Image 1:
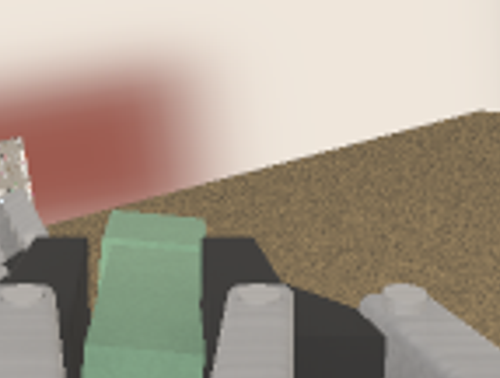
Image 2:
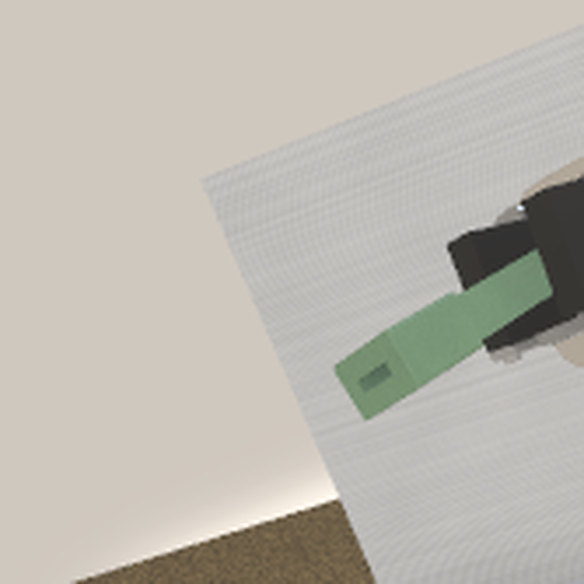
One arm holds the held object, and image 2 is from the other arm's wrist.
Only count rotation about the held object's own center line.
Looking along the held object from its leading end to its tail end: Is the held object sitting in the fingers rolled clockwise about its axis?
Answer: no
